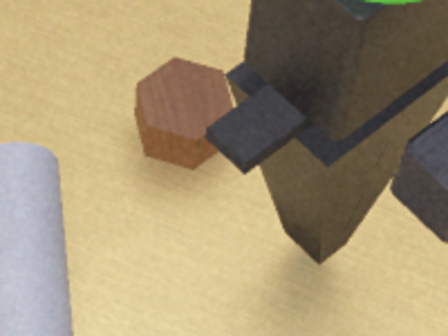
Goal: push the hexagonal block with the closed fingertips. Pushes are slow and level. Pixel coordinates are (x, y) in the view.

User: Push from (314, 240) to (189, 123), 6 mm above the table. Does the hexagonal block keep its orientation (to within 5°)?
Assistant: Yes
